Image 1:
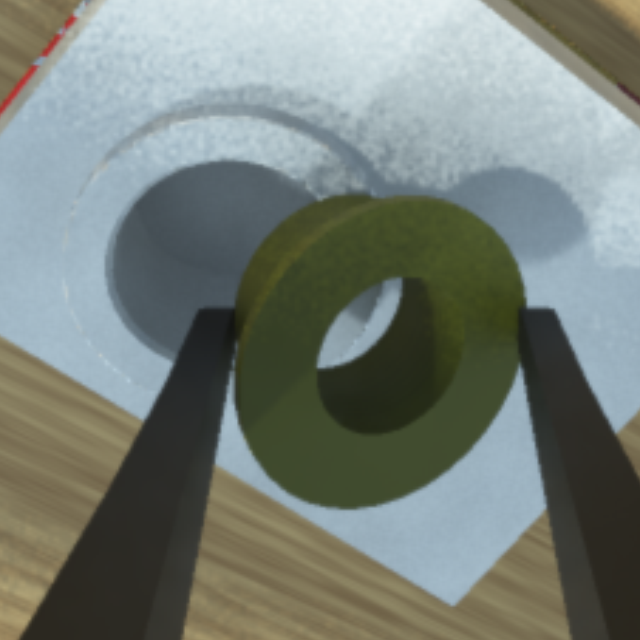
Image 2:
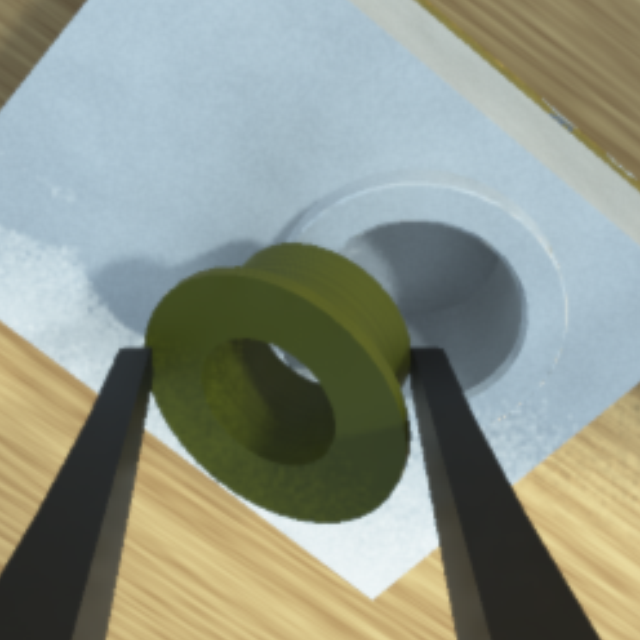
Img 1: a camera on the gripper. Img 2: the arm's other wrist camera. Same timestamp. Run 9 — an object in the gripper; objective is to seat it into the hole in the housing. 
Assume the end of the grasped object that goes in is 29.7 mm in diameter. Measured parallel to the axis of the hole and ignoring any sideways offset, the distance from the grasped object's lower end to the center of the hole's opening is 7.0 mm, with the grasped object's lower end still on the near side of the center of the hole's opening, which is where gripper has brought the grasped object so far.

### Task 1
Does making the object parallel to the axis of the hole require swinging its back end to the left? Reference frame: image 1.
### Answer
yes

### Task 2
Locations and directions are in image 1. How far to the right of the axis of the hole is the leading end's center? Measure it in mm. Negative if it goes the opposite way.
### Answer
+15.1

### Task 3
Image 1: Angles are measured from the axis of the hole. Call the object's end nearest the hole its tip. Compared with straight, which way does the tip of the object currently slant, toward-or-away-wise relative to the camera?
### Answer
Away from the camera

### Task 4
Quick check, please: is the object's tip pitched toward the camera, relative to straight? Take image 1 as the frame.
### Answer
No

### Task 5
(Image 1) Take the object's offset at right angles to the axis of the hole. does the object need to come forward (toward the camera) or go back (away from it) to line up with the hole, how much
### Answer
forward, 1.5 mm

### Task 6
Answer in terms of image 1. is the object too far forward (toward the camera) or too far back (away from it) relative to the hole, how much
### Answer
too far back, 1.5 mm
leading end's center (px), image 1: x=336, y=297
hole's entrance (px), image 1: x=227, y=267
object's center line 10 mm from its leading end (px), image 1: x=368, y=330
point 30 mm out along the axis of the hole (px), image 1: x=218, y=404
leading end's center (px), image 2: x=318, y=329
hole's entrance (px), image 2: x=417, y=316
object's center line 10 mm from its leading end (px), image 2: x=289, y=370
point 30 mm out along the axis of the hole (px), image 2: x=424, y=452
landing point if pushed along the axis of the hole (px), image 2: x=321, y=303
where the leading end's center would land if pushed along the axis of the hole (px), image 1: x=332, y=270
